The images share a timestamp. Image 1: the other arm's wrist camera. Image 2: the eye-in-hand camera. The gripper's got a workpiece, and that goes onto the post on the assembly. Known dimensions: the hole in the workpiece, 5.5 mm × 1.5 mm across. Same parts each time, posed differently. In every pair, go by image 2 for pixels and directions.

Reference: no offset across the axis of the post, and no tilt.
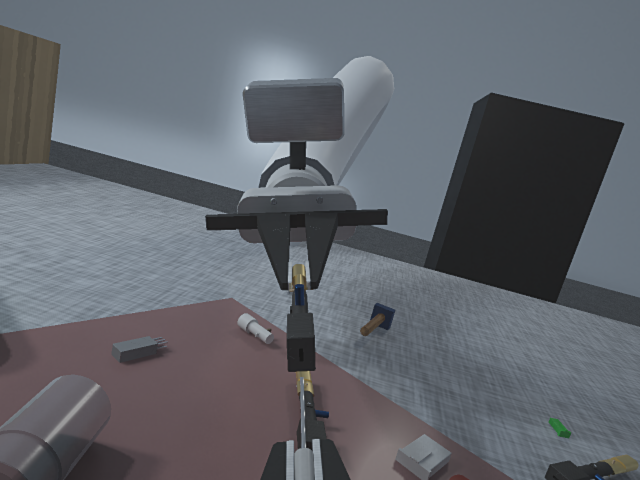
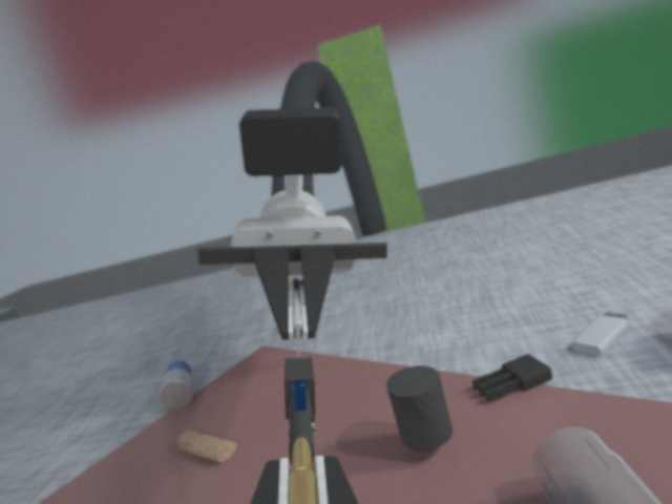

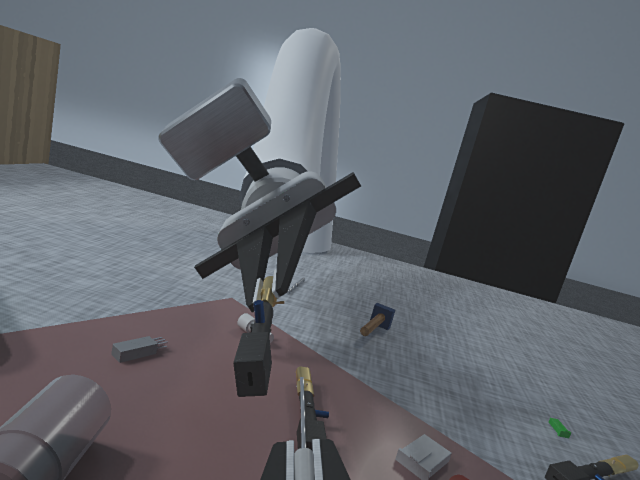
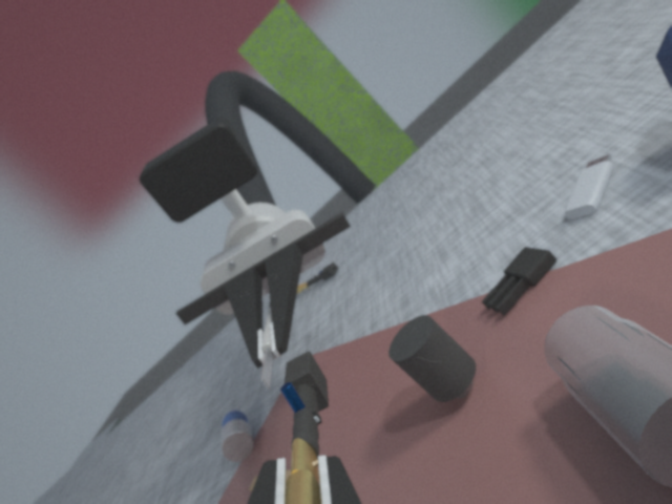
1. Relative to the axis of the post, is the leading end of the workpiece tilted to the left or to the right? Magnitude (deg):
2 degrees right
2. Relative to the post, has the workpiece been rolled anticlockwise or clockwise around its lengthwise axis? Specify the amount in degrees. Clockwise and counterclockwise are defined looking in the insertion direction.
2 degrees clockwise
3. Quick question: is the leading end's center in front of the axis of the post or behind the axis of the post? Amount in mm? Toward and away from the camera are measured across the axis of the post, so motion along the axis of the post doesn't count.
8.1 mm in front
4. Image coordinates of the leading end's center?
[306, 371]
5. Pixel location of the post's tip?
[265, 383]
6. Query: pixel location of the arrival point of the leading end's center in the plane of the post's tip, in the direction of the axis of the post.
[306, 364]

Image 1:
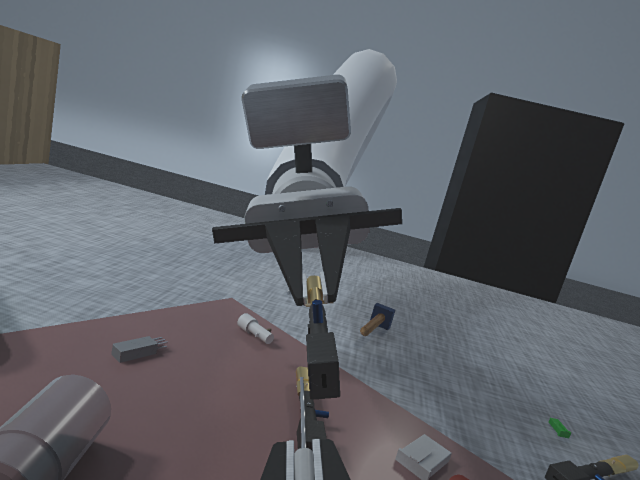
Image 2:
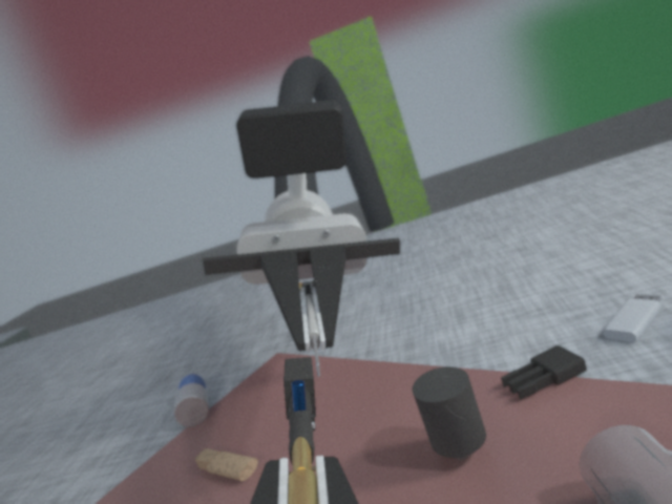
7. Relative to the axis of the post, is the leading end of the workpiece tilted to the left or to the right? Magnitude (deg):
0 degrees
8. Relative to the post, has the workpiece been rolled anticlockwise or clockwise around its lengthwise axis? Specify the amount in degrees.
2 degrees clockwise
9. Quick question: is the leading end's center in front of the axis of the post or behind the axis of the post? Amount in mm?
0.5 mm behind
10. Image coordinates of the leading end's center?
[299, 375]
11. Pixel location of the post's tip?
[318, 370]
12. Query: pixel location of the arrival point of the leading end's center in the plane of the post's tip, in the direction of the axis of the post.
[299, 373]
